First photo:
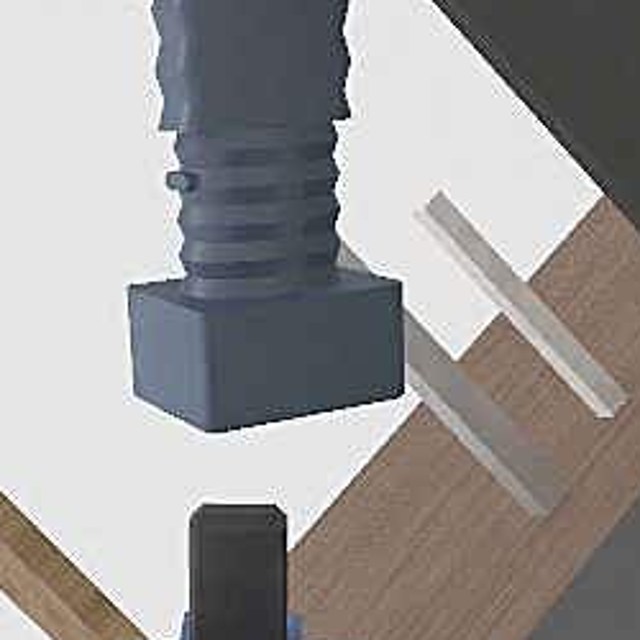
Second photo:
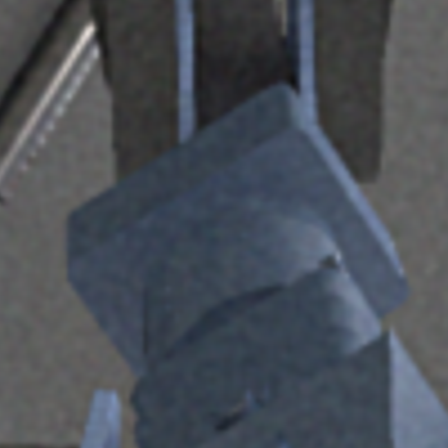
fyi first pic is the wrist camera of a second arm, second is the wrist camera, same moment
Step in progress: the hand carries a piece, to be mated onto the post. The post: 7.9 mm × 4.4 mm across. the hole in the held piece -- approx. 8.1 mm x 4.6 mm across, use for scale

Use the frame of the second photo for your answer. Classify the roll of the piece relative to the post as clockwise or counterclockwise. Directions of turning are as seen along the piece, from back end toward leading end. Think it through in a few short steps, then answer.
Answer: Across its leading end, its midline runs from (117, 298) to (340, 160)
Matched to the post, that would run from (95, 235) to (360, 223)
So it's rolled about 31° counterclockwise
Answer: counterclockwise
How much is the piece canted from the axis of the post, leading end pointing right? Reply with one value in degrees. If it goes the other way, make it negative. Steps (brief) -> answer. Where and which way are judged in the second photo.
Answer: Leading end at (228, 229)
20 mm back along its center line: (254, 359)
If it were straight, that would be at (241, 362)
The difference has a component of 12.9 px right
At about 17.53 px/mm, that's 12.9 / 17.53 = 0.7 mm
Its back end leans asin(0.7 / 20) = 2° that way, so its leading end points left
Answer: -2
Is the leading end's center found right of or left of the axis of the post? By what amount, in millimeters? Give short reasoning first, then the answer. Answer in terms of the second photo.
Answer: Leading end at (228, 229), post at (255, 180)
Gap along the axis ≈ 9.3 mm
Pushed straight on, it lands at (223, 179)
Its miss has a component of 32.5 px left
Scale that way ≈ 14.44 px/mm
Offset = 32.5 / 14.44 = 2.3 mm
Answer: 2.3 mm left
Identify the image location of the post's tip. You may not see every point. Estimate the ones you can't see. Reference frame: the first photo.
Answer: (238, 508)
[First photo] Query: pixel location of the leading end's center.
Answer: (266, 396)
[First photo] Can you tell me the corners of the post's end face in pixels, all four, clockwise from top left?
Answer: (202, 502), (276, 503), (275, 514), (199, 513)
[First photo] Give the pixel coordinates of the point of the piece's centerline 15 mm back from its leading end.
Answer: (259, 204)
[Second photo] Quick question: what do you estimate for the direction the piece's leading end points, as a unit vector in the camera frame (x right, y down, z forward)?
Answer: [-0.06, -0.25, 0.97]
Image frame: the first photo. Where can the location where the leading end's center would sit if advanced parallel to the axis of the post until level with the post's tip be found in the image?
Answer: (266, 509)
